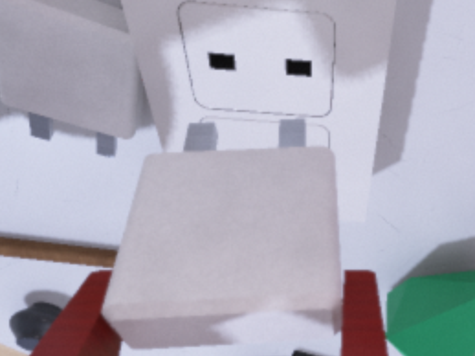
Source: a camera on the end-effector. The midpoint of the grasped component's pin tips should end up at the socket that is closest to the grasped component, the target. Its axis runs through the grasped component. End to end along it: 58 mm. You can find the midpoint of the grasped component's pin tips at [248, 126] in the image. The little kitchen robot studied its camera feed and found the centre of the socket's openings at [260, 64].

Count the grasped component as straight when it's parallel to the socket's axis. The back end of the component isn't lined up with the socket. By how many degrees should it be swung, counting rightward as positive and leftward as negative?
-3°
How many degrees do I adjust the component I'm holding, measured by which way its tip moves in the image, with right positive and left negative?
3°
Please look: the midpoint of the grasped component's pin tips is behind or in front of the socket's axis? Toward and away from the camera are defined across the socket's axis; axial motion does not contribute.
in front
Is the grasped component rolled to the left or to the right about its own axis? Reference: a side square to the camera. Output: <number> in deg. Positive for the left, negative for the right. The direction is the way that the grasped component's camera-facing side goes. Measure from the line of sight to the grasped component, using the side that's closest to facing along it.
+14
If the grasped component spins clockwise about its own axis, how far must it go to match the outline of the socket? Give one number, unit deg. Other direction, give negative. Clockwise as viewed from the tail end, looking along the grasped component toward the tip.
+5
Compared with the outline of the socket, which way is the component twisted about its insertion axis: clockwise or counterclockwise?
It's twisted counterclockwise.
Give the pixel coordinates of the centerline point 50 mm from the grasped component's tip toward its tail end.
[231, 292]
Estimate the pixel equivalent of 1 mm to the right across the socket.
3.6
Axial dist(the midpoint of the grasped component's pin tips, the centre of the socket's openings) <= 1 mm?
no
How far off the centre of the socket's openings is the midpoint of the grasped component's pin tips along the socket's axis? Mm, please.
32.3 mm
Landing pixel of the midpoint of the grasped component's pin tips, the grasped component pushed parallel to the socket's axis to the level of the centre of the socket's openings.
[263, 53]
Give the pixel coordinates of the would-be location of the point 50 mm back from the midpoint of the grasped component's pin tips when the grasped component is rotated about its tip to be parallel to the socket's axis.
[214, 294]
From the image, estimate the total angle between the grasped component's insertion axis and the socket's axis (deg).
4°
